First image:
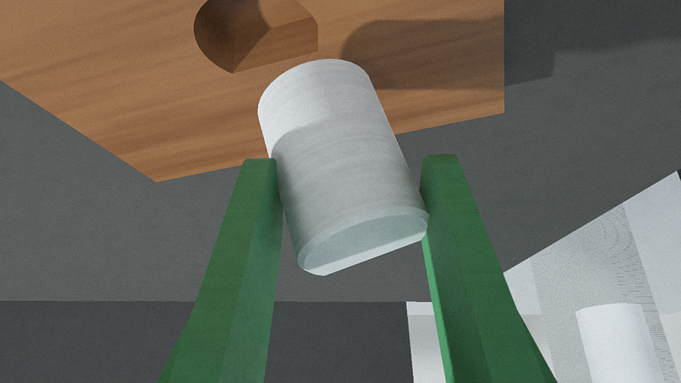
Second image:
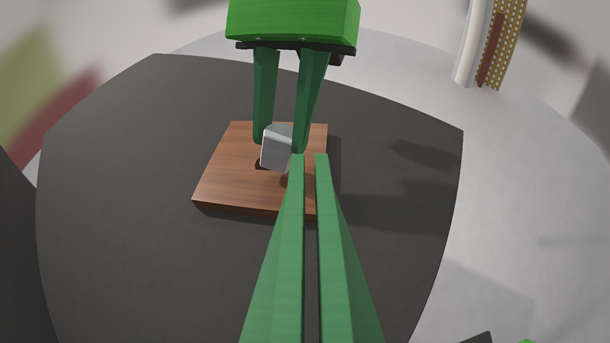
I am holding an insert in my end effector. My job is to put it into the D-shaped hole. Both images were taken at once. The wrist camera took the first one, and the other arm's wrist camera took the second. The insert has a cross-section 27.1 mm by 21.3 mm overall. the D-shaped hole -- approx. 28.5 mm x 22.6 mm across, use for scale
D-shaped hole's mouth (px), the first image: (258, 39)
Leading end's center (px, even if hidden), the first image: (314, 100)
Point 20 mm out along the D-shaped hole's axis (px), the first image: (254, 111)
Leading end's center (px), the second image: (274, 164)
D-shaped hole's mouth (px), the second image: (269, 163)
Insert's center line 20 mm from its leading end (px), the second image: (277, 149)
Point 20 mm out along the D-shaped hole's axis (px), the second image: (266, 148)
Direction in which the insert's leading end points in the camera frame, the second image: [-0.22, 0.59, 0.77]
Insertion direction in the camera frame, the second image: [0.03, 0.65, 0.76]
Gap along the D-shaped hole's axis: 11.9 mm
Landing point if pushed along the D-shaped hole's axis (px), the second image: (276, 173)
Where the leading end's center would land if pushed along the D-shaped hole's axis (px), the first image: (314, 60)
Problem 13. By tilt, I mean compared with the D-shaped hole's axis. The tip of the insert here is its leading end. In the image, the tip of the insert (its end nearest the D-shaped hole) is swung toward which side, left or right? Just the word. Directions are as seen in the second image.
left
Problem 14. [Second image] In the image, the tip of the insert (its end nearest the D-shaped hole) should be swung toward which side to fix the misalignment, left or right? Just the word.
right
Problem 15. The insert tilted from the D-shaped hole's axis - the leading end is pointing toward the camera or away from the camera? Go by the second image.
Away
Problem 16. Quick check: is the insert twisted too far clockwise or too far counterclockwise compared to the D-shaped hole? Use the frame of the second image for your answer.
clockwise
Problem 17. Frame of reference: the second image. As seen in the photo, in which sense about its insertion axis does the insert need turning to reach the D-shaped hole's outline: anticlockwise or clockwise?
anticlockwise
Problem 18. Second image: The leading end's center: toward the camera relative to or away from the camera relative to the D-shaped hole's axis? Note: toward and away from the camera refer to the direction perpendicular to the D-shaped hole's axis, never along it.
Toward
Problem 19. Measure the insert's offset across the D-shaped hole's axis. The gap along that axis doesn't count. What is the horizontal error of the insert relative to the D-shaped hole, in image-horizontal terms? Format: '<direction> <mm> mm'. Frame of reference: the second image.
right 4.9 mm
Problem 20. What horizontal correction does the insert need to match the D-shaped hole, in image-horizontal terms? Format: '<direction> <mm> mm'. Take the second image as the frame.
left 4.9 mm
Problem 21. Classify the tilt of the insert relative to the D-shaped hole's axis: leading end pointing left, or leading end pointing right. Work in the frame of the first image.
Left
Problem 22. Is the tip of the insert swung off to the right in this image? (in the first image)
No.
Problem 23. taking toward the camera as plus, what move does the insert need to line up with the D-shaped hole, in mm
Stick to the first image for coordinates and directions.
+6.1 mm
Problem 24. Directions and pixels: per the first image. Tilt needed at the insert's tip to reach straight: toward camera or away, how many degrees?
Toward, 5°
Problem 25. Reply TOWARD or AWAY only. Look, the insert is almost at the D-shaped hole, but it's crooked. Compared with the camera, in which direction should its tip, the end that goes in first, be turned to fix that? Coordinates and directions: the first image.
TOWARD
